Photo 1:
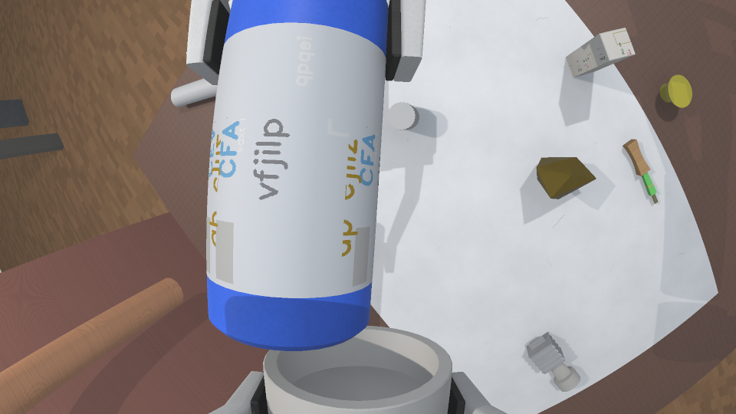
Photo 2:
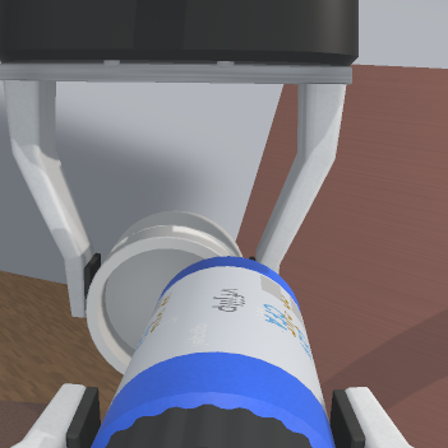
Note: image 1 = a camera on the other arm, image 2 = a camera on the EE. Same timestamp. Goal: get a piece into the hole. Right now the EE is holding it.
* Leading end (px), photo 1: (288, 319)
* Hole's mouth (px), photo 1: (357, 357)
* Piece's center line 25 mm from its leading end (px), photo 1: (291, 227)
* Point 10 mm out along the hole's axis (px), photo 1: (357, 326)
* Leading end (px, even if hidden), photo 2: (227, 323)
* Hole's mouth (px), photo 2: (168, 317)
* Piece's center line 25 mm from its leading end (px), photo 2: (225, 357)
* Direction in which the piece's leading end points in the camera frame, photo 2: [0.05, 0.00, 1.00]
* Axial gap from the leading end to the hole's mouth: 12.8 mm
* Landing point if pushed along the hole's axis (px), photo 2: (227, 308)
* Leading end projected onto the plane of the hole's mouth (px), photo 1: (291, 360)
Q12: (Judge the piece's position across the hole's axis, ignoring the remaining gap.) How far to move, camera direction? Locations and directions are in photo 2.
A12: 4.6 mm away from the camera.
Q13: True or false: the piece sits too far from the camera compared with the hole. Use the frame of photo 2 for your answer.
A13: False
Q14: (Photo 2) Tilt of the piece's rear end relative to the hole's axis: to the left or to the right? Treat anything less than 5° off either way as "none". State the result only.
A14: none
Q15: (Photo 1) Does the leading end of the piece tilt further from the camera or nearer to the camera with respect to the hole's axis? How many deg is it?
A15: 1.1° further
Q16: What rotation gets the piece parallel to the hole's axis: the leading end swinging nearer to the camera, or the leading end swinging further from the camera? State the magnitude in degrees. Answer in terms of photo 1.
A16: 1.1° nearer
